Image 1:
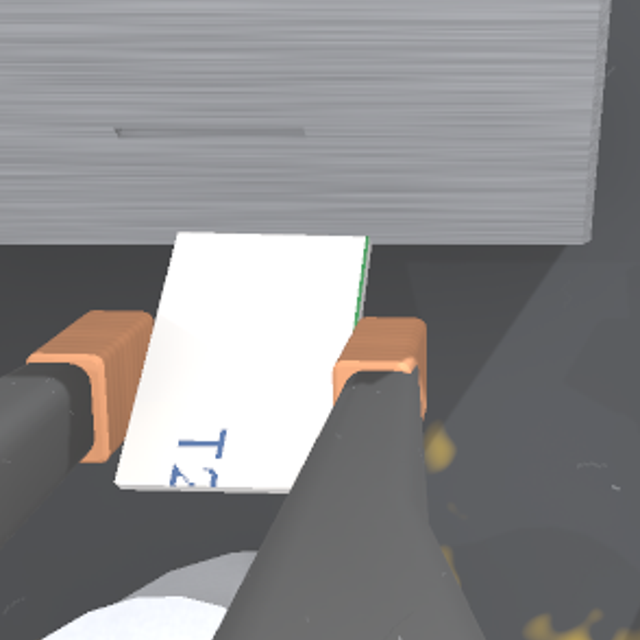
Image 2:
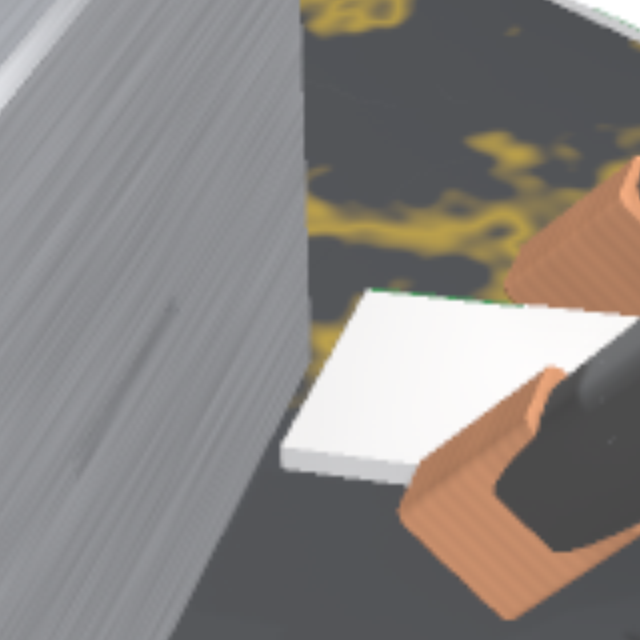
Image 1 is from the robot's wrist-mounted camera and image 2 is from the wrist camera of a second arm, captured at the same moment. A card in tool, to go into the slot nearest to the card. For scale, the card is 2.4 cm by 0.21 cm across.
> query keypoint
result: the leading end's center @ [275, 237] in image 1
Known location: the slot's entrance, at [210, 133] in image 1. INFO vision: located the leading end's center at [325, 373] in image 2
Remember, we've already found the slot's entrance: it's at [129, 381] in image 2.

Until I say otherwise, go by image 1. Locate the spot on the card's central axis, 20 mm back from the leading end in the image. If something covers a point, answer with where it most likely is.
[246, 386]

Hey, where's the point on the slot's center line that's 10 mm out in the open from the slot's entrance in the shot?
[197, 200]

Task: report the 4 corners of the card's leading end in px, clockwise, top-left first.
[178, 230], [369, 235], [371, 244], [182, 239]

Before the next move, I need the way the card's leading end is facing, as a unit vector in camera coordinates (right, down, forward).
[0.02, -0.82, 0.57]

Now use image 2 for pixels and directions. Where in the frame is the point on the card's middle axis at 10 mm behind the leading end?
[442, 388]

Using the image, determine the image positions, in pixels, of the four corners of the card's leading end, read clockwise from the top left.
[366, 287], [367, 307], [280, 468], [278, 446]

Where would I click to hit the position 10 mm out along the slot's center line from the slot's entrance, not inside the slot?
[247, 400]

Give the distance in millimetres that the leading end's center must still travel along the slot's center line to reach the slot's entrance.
13.6 mm

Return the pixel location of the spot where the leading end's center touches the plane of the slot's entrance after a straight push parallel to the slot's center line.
[169, 349]

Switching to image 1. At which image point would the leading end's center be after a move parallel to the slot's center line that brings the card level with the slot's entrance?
[288, 146]

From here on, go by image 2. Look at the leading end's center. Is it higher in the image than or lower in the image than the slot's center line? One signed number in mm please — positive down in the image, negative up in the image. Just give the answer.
-3.1

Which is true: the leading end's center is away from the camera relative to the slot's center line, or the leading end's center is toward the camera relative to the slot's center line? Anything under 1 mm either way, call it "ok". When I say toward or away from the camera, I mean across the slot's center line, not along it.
Away

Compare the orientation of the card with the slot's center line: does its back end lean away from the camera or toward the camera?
Toward

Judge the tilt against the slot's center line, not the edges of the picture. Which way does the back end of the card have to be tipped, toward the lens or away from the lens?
Away from the lens

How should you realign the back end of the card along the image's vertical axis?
Tilt it down
